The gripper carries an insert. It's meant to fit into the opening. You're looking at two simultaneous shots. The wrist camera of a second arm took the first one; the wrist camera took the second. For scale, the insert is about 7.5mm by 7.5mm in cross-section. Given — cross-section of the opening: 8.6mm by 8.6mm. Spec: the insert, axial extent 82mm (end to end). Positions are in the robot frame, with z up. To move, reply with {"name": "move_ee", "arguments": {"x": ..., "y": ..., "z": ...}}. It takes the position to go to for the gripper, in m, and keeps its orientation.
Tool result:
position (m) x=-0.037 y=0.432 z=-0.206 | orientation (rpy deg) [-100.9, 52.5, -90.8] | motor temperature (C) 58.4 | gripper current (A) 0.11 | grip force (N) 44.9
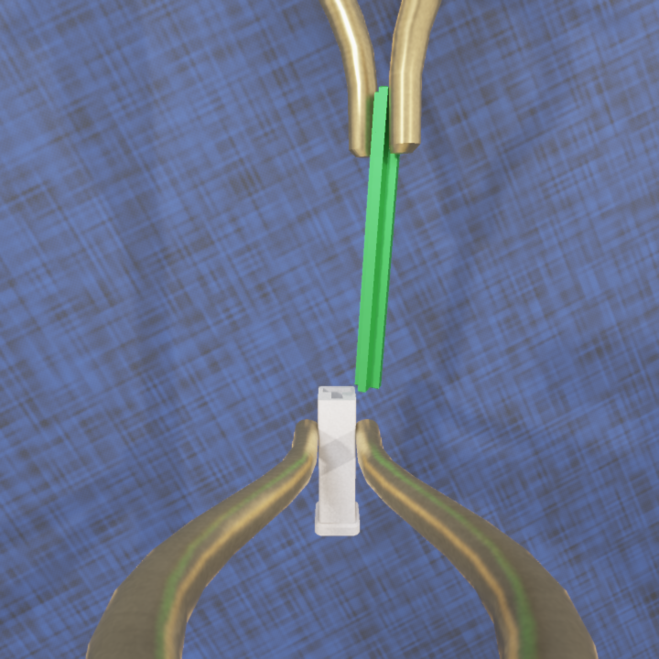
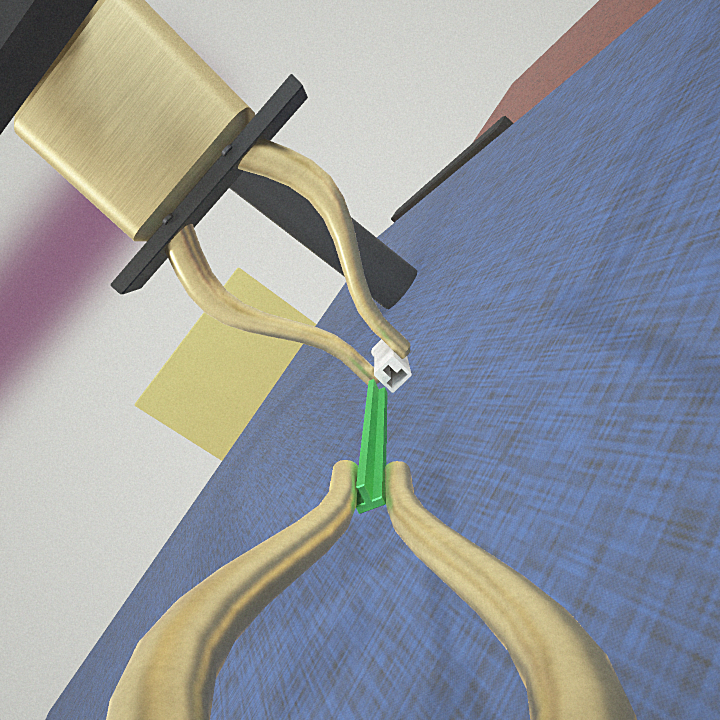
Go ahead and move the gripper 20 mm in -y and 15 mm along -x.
{"name": "move_ee", "arguments": {"x": -0.052, "y": 0.412, "z": -0.206}}
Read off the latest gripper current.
0.11 A
